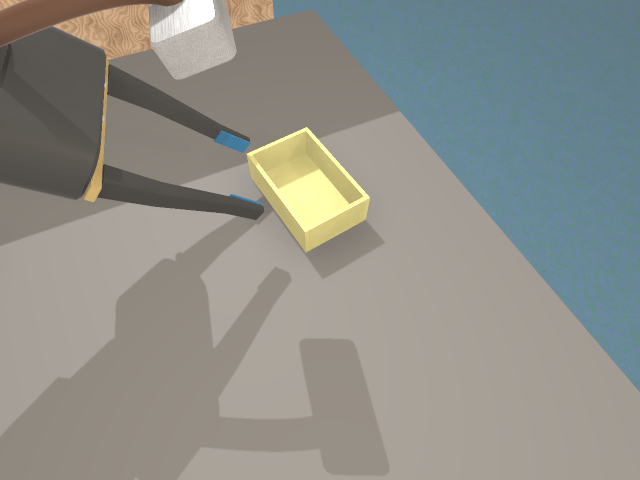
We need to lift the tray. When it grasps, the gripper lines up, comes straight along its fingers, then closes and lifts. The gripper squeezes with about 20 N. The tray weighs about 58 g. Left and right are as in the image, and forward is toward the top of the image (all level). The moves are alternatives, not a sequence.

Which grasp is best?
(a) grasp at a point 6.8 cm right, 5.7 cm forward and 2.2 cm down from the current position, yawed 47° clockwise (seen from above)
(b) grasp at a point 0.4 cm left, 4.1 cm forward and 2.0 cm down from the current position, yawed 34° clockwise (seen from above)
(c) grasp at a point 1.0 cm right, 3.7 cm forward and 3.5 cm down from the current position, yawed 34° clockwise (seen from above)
(a)

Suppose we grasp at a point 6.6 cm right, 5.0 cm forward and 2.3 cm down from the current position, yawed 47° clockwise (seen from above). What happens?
It's held firmly, and lifts cleanly.

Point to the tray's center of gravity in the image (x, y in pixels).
(306, 189)

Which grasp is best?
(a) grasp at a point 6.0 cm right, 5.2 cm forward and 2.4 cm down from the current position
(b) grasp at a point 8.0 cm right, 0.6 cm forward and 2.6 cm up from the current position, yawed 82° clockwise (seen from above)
(a)

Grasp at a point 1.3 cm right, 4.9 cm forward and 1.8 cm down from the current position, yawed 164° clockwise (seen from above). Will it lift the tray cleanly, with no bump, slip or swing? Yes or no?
Yes

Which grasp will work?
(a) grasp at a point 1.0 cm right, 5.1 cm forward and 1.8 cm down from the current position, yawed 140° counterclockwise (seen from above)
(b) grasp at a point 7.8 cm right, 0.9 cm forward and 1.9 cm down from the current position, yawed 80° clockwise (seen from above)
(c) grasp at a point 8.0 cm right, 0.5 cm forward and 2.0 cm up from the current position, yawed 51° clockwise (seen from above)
(b)
